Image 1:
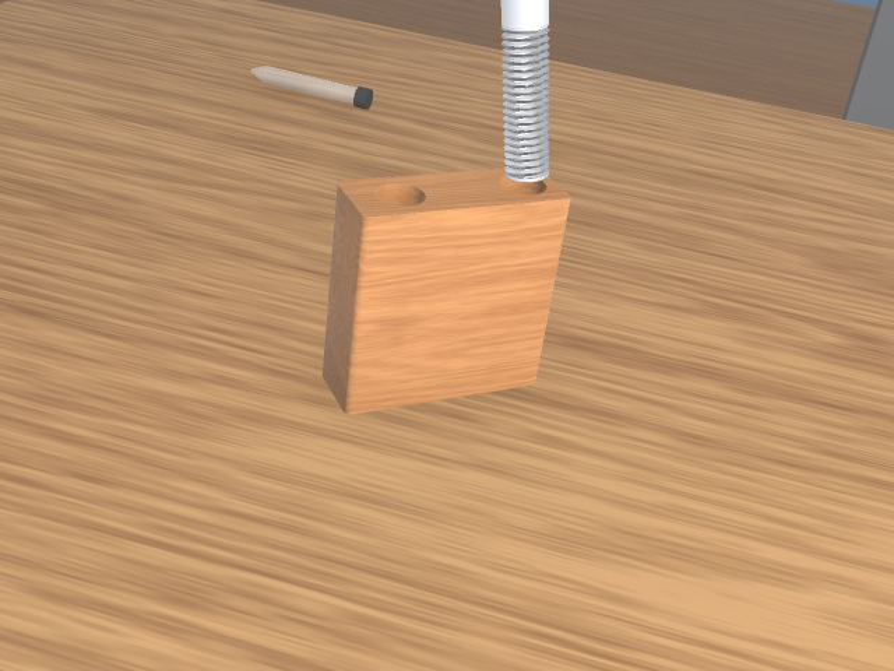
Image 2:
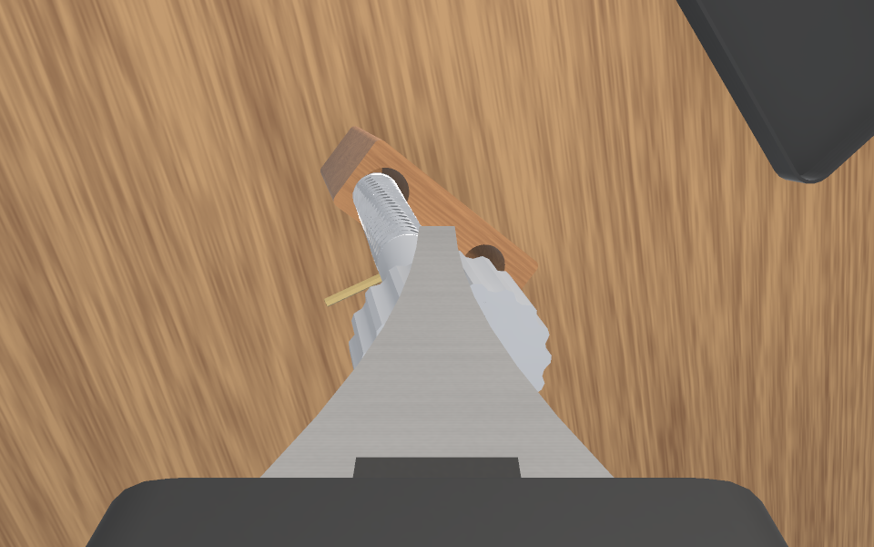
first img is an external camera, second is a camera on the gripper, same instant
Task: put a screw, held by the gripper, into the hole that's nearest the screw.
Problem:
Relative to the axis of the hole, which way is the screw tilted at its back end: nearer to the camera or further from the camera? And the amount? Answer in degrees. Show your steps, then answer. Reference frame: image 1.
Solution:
Tip at [526, 175]
50 mm back along its center line: [525, 60]
If it were straight, that would be at [545, 64]
The difference has a component of 2.0 px further from the camera
At about 0.79 px/mm, that's 2.0 / 0.79 = 2.5 mm
Its back end leans asin(2.5 / 50) = 3° that way, so its tip points nearer to the camera
Answer: Further, 3°

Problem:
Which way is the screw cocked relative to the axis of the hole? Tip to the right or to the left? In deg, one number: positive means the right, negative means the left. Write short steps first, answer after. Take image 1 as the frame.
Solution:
Tip at [526, 175]
50 mm back along its center line: [525, 60]
If it were straight, that would be at [545, 64]
The difference has a component of 20.3 px to the left
At about 2.43 px/mm, that's 20.3 / 2.43 = 8.4 mm
Its back end leans asin(8.4 / 50) = 10° that way, so its tip points to the right
Answer: 10

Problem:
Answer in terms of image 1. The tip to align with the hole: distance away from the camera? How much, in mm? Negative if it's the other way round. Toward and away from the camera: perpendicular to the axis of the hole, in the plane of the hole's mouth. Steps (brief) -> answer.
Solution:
Image 1: tip at [526, 175], hole at [522, 184]
Image 2: tip at [375, 194], hole at [384, 192]
Let g be the gap along the axis, d the offset away from image 1's camera, and s the offset to the right in image 1
s ≈ 1.2 mm
In image 1 it looks 4.1 mm out along the axis: 0.91 g + 0.41 d = 4.1
In image 2 it looks -3.3 mm across the axis (right is positive): -0.92 d + 0.38 s = -3.3
Solving: g = 2.7 mm, d = 4.1 mm
Answer: -4.1

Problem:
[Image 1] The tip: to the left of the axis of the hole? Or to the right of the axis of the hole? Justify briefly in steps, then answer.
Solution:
Tip at [526, 175], hole at [522, 184]
Gap along the axis ≈ 2.7 mm
Pushed straight in, it lands at [525, 180]
Its miss has a component of 2.7 px to the right
Scale that way ≈ 2.31 px/mm
Offset = 2.7 / 2.31 = 1.2 mm
Answer: Right
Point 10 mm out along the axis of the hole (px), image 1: [526, 162]
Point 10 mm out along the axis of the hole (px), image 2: [388, 196]
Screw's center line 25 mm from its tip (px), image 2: [385, 216]
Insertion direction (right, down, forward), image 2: [-0.23, -0.28, 0.93]
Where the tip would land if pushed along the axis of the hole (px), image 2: [374, 193]
